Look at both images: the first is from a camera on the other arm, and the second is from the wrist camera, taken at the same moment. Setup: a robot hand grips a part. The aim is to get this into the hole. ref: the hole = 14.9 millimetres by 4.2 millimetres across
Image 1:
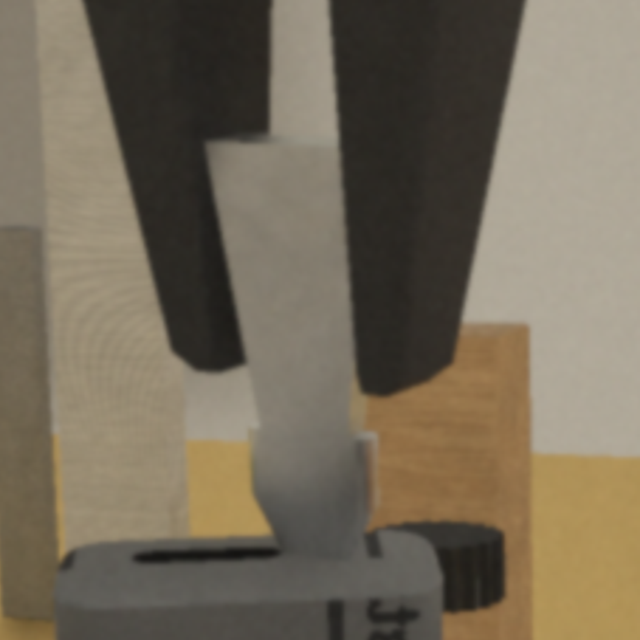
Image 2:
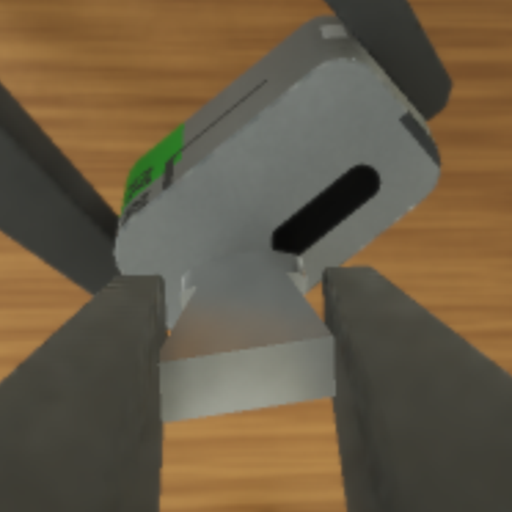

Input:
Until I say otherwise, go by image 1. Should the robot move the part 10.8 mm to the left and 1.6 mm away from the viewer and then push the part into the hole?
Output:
Not yet. Roll the part 31.1° anticlockwise, as seen from its back end. Then make that move, and slide it straight in.

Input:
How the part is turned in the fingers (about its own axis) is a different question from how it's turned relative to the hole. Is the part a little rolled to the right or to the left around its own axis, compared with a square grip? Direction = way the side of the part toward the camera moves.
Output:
Right

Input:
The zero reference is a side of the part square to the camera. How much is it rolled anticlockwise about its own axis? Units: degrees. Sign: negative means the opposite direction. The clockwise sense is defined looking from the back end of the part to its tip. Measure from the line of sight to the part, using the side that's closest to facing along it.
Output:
-29.3
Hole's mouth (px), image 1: [206, 555]
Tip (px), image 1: [316, 554]
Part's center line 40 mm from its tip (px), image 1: [300, 144]
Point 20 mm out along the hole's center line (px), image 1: [197, 357]
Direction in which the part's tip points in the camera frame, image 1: [0.04, 0.95, 0.30]
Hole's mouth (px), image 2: [325, 211]
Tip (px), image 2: [242, 260]
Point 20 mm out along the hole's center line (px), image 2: [335, 263]
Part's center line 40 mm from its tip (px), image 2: [247, 378]
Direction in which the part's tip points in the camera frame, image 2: [-0.05, -0.22, 0.97]
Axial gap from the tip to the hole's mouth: 0.2 mm
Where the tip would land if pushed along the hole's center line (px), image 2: [242, 259]
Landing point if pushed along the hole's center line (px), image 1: [316, 556]

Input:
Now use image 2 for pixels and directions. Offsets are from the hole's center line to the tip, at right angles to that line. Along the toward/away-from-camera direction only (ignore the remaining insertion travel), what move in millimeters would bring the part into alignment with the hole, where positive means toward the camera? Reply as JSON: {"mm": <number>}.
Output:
{"mm": 4.5}
